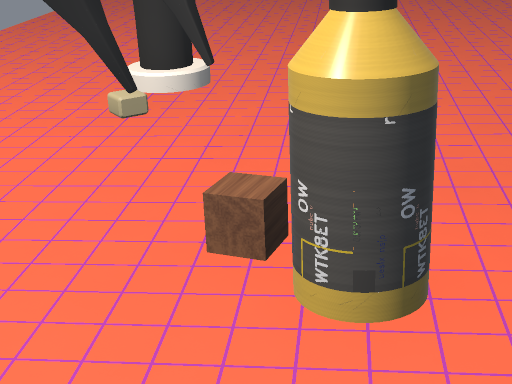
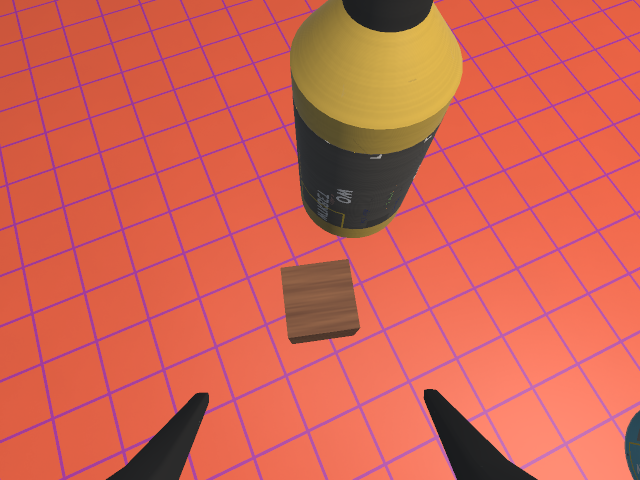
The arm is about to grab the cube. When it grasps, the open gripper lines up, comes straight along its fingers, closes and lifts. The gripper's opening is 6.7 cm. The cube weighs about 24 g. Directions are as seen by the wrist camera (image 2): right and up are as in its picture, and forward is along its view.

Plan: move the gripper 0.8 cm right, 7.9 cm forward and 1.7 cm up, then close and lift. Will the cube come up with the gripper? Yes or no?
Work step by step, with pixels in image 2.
Open fingertips: [267, 301] and [397, 300]
Their height above the table: 2.1 cm
Way in: clear.
The fingers overlap it by 1.7 cm from their tips.
Width at the pads: 3.5 cm
Once gripped, the pads press on it about 5° from head-on.
Weight: about 24 g
Center of mass: [319, 303]
The pads can hold that.
Answer: Yes
